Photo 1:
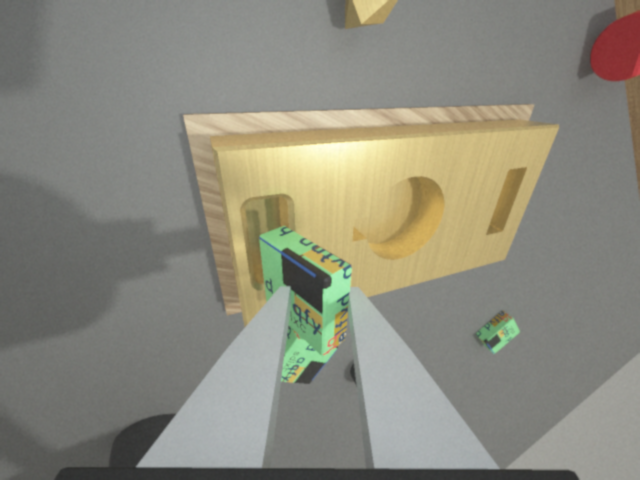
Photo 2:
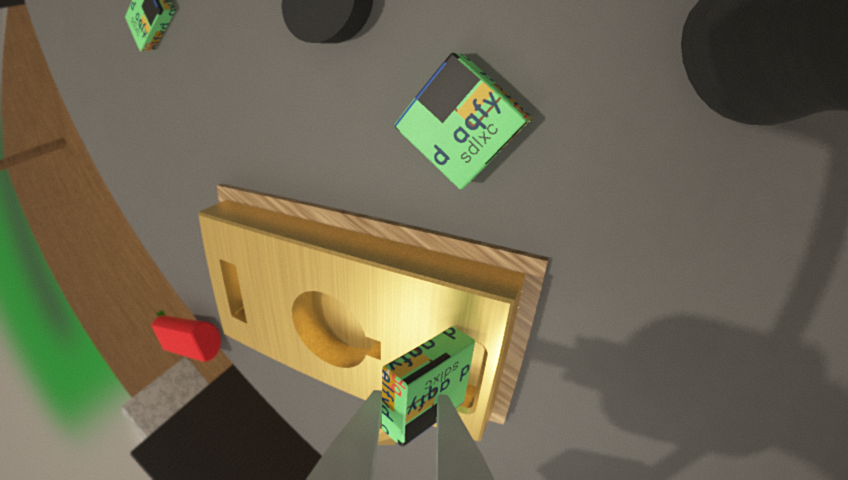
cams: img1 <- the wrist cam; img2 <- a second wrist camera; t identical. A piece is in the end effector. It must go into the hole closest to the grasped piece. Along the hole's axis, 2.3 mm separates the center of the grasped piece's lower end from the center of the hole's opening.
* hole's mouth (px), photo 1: (271, 245)
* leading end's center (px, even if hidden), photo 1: (275, 266)
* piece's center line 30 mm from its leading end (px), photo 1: (328, 307)
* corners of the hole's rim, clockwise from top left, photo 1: (245, 203), (288, 197), (292, 279), (256, 288)
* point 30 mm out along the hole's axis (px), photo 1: (294, 294)
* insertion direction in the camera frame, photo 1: [-0.36, -0.47, 0.80]
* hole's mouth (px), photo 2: (458, 377)
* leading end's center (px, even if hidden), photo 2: (458, 365)
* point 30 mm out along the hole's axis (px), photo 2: (429, 430)
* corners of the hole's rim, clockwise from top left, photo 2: (444, 336), (484, 348), (470, 412), (436, 401)
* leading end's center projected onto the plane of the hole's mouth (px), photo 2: (460, 362)
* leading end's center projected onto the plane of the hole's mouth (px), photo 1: (273, 263)

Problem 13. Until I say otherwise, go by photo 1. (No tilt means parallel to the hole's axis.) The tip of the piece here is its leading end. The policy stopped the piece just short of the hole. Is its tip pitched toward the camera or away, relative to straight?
Its tip is pitched toward the camera.

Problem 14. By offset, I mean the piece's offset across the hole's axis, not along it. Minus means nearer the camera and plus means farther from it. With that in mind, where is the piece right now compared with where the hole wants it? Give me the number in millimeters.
+8.2 mm

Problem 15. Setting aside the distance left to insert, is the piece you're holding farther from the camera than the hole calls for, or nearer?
Farther

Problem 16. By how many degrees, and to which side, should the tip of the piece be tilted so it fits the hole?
21° to the right

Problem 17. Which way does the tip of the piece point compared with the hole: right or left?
Left
